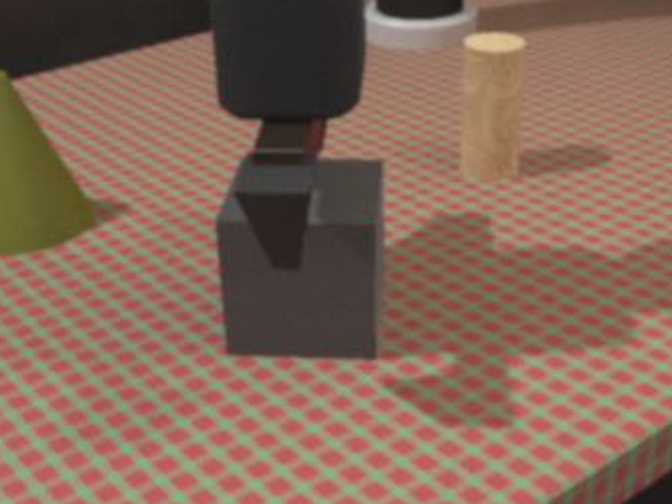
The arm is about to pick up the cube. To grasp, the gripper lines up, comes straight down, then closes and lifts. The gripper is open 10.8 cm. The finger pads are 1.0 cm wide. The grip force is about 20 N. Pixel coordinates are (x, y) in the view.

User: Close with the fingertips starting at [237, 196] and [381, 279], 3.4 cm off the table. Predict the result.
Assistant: A finger hits the cube on the way in.
